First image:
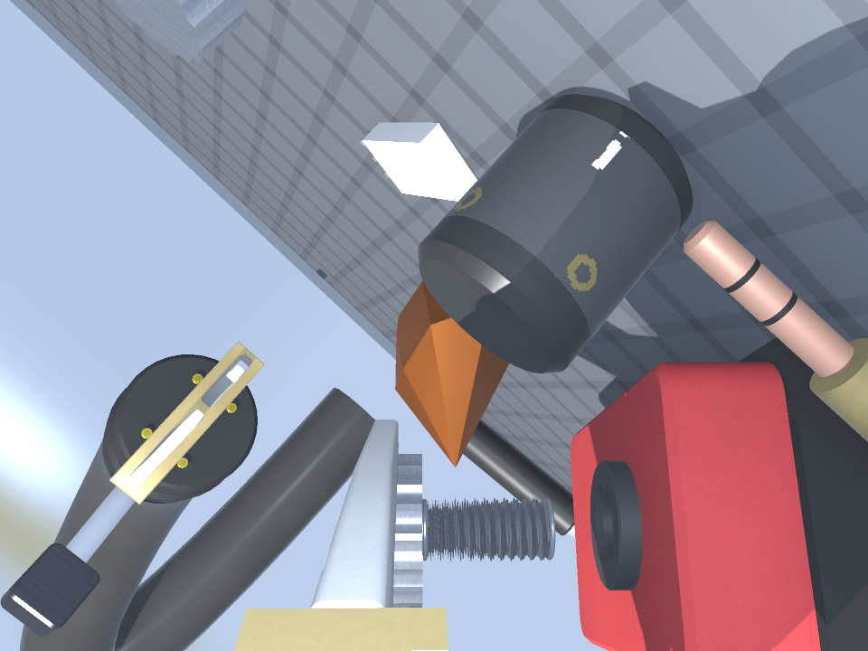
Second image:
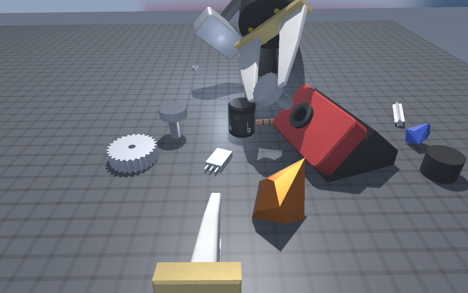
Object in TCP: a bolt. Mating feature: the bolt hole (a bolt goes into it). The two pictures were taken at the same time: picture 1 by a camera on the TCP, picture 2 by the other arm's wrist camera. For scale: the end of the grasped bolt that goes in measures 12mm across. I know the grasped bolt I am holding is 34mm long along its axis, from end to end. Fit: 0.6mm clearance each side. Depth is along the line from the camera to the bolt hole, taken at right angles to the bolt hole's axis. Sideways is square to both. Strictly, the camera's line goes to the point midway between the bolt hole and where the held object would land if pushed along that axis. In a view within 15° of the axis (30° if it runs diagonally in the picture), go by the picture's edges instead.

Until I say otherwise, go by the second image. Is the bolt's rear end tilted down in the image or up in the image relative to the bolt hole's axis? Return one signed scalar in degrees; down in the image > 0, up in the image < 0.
0.0
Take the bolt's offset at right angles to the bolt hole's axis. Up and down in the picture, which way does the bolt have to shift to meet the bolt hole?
Down
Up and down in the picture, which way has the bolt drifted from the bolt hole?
Up
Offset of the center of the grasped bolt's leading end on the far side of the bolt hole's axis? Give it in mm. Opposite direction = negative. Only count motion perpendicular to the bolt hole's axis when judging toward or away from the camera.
7
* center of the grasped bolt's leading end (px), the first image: (550, 528)
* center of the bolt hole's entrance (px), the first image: (603, 524)
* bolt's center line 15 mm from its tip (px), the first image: (472, 529)
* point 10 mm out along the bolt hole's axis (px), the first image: (553, 524)
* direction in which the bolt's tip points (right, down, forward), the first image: [1.00, 0.00, 0.01]
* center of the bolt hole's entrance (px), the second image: (299, 114)
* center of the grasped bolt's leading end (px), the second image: (288, 104)
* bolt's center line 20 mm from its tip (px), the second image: (274, 94)
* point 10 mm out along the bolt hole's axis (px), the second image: (293, 109)
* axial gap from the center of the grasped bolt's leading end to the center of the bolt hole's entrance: 12 mm
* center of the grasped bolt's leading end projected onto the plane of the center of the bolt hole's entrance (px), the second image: (296, 110)
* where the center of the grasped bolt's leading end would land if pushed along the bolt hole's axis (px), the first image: (612, 528)
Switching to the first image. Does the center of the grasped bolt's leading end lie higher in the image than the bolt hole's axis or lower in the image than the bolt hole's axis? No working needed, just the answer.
lower
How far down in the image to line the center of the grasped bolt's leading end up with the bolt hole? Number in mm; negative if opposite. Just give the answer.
-1
